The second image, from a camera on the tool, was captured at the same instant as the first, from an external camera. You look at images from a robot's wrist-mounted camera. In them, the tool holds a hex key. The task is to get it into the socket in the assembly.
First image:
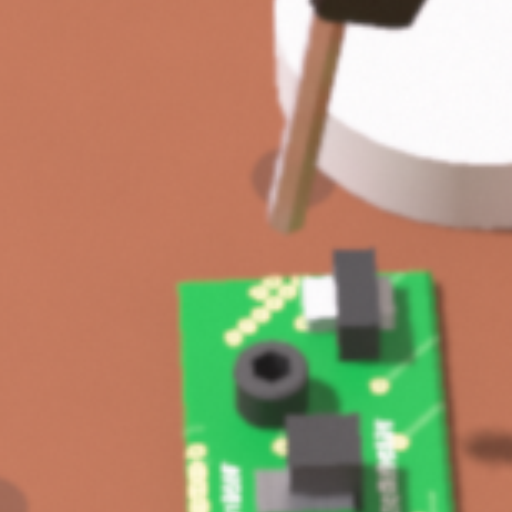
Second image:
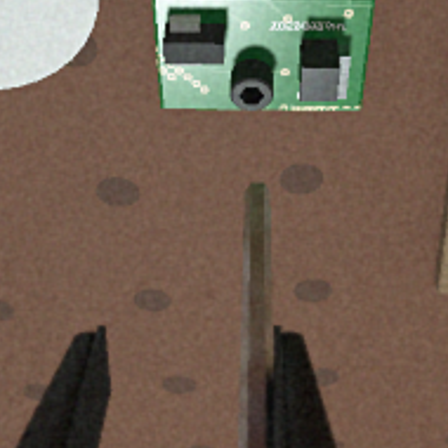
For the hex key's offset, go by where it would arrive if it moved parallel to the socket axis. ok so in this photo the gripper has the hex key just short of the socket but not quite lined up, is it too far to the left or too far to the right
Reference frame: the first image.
too far to the right
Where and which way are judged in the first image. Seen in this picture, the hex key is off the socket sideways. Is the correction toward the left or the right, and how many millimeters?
Toward the left, 1.8 mm
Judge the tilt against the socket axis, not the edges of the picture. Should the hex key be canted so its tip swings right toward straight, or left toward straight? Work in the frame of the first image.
Right
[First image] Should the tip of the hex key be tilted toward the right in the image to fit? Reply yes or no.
yes
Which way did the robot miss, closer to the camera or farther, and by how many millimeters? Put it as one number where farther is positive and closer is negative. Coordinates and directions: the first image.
-1.1 mm
